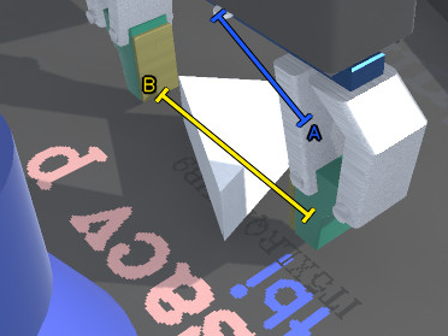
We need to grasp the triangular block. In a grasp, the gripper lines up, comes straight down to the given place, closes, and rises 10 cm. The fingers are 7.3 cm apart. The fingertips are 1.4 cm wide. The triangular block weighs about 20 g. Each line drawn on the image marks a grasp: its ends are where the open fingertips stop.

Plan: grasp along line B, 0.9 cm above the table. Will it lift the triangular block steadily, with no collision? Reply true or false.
true
